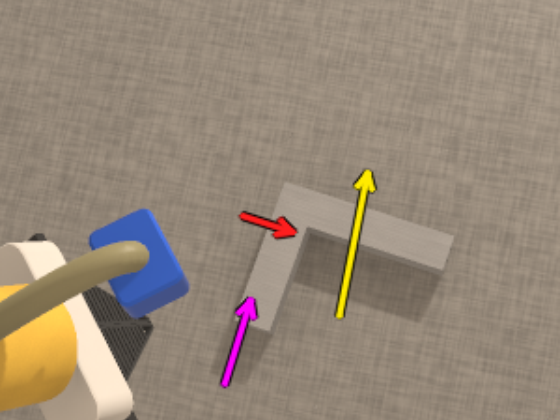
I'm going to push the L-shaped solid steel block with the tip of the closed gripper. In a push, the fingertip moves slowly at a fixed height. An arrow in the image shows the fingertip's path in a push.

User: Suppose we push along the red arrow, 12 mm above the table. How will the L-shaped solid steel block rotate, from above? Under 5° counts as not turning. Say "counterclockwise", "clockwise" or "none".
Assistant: none
